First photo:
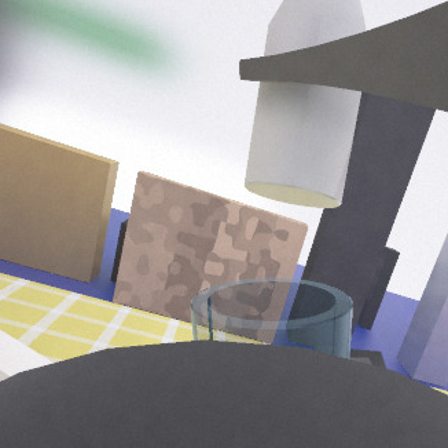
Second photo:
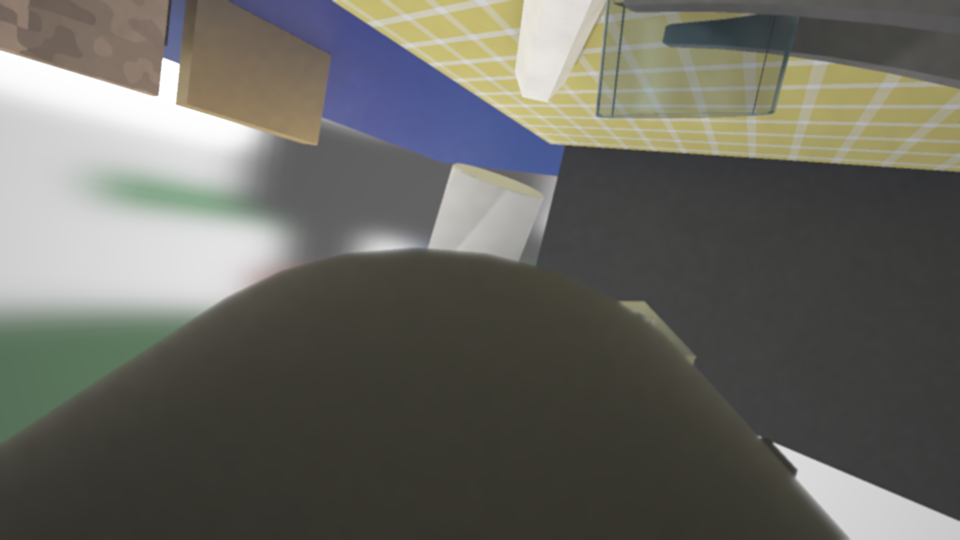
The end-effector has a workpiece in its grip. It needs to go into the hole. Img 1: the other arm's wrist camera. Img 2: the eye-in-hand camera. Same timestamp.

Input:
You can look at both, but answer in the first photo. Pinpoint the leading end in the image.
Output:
(292, 196)
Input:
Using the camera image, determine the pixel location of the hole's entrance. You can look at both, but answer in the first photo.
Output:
(272, 299)
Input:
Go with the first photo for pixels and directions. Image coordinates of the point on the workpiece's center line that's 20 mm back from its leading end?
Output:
(305, 120)
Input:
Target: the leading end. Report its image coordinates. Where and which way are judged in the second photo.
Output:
(499, 179)
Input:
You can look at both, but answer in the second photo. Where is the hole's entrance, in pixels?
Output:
(677, 116)
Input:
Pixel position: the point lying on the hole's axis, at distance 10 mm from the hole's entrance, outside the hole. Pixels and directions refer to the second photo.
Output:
(669, 163)
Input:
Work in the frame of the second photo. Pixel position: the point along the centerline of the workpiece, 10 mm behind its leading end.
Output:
(487, 212)
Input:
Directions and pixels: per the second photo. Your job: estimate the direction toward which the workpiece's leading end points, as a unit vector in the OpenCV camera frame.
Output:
[0.32, -0.88, -0.34]
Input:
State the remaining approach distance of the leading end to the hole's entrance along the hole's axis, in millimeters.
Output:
16 mm
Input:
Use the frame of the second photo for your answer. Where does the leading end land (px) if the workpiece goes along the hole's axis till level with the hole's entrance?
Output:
(500, 119)
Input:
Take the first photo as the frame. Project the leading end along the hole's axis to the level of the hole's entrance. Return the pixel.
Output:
(292, 254)
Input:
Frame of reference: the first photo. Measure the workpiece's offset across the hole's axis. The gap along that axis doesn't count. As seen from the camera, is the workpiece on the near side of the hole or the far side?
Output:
far
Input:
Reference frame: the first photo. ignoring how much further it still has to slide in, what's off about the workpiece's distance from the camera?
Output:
it's too far
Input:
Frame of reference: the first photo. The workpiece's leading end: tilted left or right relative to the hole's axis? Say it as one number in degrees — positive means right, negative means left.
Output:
-9.8
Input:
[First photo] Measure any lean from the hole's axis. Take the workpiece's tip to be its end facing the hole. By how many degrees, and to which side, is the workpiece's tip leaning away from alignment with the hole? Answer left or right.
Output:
9.8 degrees, left
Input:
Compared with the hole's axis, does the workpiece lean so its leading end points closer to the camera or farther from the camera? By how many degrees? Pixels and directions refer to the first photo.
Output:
16.0 deg closer
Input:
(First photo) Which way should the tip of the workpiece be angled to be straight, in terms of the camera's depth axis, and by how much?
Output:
Away from the camera, 16.0°
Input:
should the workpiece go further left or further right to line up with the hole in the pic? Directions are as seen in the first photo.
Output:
further left
